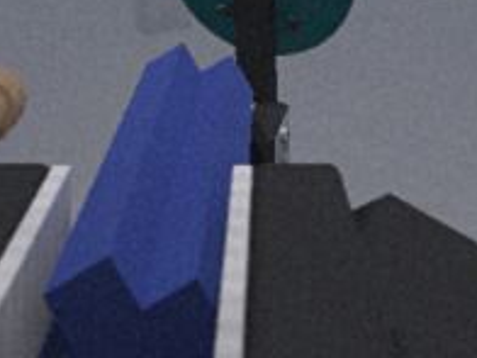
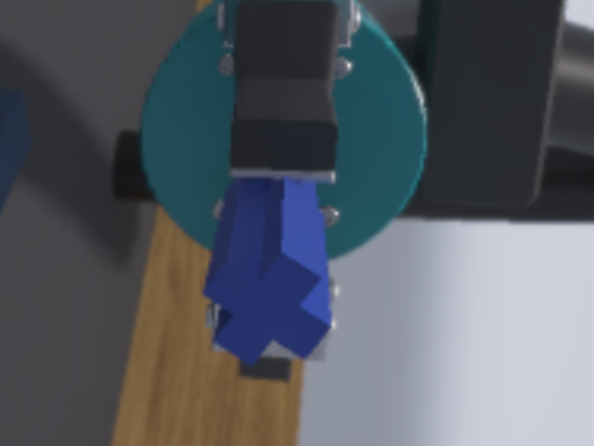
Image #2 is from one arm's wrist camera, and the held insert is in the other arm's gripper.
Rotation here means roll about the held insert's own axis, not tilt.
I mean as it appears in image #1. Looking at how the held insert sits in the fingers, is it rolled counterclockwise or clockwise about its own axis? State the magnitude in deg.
Counterclockwise, 31°
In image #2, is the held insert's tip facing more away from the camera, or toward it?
Toward
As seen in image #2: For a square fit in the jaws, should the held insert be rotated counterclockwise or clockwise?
Counterclockwise
